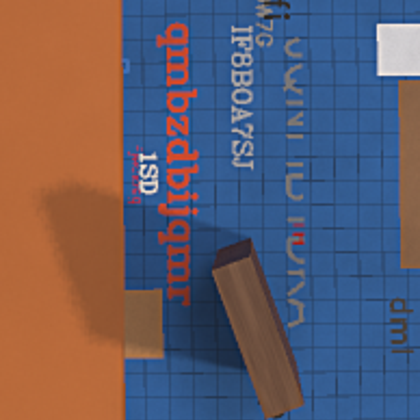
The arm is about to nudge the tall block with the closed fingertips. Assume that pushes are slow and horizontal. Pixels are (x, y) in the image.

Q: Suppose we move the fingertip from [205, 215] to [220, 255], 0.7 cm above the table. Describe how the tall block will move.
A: It slides along with almost no turn.
